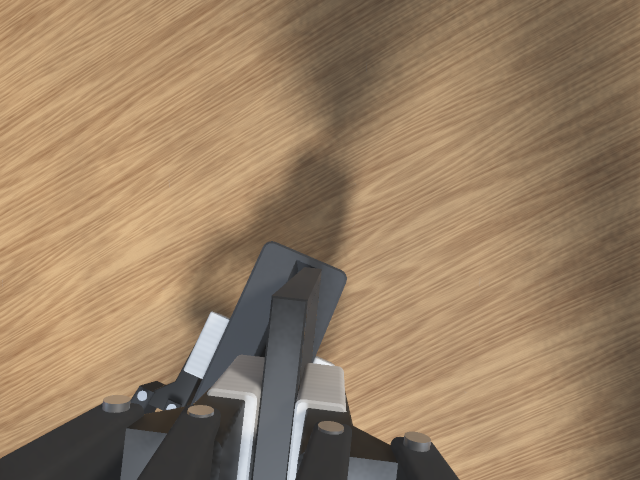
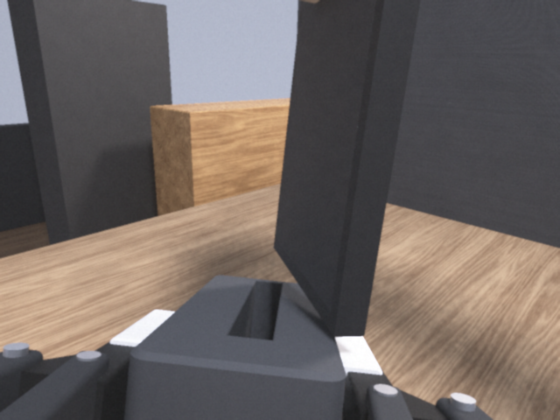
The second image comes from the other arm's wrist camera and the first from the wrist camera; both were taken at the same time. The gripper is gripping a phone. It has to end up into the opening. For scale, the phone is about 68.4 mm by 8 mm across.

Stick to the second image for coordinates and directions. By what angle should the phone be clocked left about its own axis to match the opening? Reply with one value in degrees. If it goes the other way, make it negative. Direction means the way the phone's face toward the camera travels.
+17
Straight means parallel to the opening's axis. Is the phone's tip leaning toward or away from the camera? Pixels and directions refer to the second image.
It's leaning away from the camera.
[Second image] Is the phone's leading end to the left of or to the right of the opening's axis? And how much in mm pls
right, 14 mm
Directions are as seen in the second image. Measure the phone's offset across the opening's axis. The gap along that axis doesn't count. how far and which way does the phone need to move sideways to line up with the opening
14 mm left
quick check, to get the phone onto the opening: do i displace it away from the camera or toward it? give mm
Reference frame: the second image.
toward the camera, 1 mm
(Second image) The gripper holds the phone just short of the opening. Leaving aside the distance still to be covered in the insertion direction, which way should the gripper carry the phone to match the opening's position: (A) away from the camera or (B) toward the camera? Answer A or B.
B
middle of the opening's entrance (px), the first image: (276, 332)
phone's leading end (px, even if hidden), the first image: (304, 342)
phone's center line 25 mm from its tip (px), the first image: (300, 355)
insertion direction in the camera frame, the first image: [-0.03, 0.18, 0.98]
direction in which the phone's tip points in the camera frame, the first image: [0.03, 0.00, 1.00]
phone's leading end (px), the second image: (308, 282)
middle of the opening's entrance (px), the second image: (262, 302)
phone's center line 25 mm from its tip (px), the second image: (317, 207)
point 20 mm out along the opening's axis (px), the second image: (268, 240)
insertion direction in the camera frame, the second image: [-0.10, 0.99, 0.01]
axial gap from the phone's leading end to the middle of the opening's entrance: 8 mm
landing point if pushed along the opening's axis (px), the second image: (305, 305)
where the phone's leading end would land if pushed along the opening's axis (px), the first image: (305, 341)
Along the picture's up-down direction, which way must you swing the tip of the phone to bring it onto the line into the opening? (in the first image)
Downward
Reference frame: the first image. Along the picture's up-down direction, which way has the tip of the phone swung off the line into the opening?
Upward
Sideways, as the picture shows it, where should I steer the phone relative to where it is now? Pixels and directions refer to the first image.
Further left
